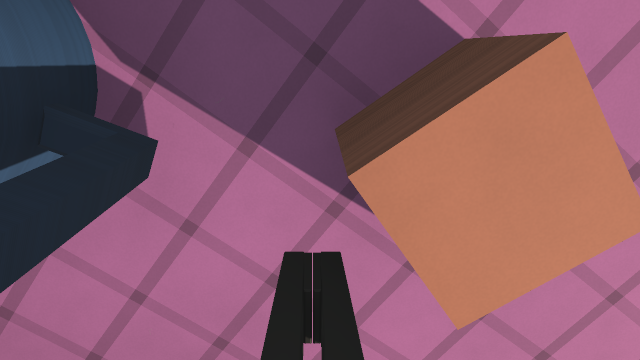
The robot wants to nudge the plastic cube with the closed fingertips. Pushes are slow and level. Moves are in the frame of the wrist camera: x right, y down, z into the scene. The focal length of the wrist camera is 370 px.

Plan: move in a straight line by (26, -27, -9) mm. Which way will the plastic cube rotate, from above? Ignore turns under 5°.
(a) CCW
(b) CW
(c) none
b

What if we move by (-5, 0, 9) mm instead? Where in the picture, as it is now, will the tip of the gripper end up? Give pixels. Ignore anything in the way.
(297, 269)
